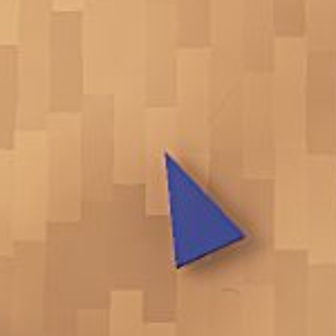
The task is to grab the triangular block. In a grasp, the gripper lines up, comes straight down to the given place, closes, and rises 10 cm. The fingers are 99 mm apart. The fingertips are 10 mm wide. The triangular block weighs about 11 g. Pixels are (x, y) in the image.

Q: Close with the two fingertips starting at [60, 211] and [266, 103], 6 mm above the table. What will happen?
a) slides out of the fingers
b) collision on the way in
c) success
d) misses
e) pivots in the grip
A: c
